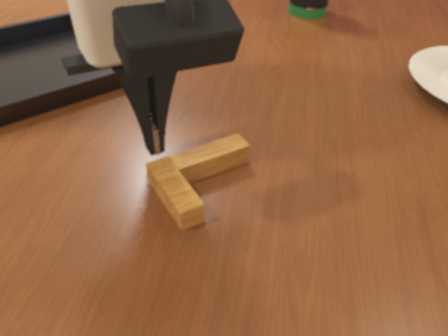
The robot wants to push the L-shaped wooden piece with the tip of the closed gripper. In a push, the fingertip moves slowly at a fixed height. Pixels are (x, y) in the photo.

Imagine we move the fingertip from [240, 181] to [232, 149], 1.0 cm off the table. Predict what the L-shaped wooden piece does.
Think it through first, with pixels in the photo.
In the photo, it goes mostly up.
The center of mass is at [193, 173].
The push's line passes right of the center of mass.
Pushing up, right of the center of mass, turns it counterclockwise.
Answer: It slides, and turns counterclockwise by about 15° (seen from above).
